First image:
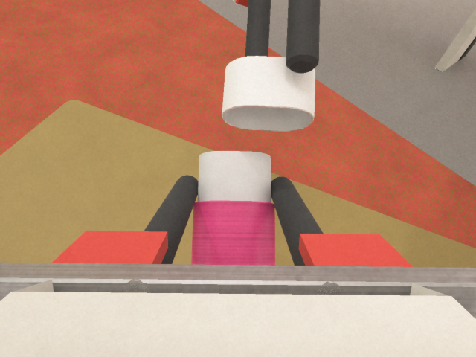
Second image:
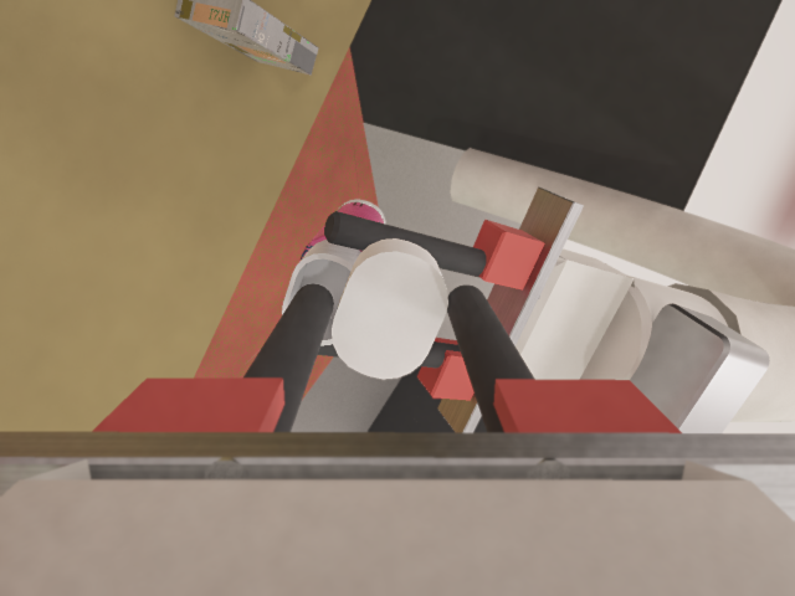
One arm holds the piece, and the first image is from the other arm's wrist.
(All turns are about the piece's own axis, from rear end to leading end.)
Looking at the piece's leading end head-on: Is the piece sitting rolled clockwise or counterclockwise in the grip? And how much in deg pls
Counterclockwise, 21.5°
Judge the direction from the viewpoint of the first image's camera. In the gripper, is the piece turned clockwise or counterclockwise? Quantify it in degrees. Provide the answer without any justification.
Counterclockwise, 21.5°
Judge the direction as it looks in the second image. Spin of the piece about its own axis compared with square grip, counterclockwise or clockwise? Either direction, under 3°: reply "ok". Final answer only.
Clockwise
